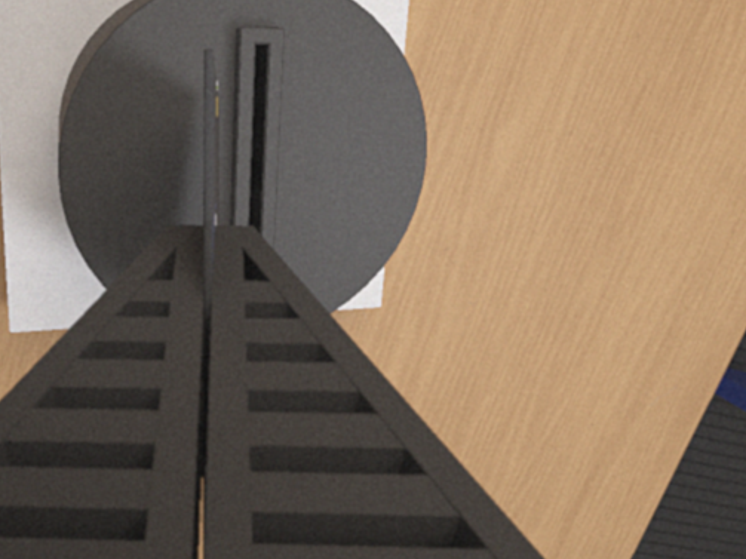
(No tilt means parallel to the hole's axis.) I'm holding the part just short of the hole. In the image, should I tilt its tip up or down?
Up
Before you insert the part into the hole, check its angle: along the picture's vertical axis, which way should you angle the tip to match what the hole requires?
Up
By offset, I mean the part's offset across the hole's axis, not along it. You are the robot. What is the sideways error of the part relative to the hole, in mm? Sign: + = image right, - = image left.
-11 mm
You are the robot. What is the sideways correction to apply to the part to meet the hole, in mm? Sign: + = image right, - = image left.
+11 mm
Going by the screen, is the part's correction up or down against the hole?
The correction is up on the screen.
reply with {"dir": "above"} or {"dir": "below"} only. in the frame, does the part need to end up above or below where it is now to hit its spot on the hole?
{"dir": "above"}
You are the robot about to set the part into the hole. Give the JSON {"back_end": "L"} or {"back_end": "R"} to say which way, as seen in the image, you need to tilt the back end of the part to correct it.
{"back_end": "R"}
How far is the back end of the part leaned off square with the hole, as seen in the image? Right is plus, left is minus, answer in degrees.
-13°
